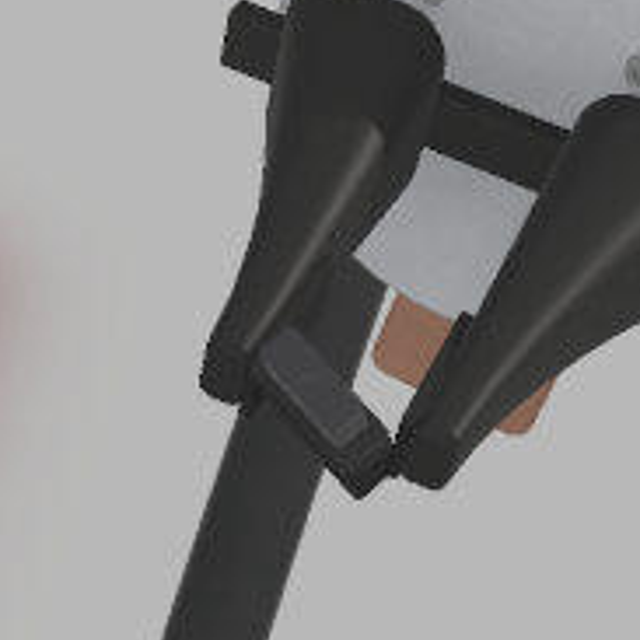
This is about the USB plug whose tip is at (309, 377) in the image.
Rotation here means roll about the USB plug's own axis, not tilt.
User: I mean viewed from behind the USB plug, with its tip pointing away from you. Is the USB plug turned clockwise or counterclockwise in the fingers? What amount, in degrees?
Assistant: counterclockwise, 24 deg

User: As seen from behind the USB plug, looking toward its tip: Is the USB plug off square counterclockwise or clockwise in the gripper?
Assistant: counterclockwise

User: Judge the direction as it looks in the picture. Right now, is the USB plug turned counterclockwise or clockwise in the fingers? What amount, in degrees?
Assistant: clockwise, 24 deg

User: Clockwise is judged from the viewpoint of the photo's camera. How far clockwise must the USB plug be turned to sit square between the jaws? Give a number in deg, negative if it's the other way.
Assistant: -24
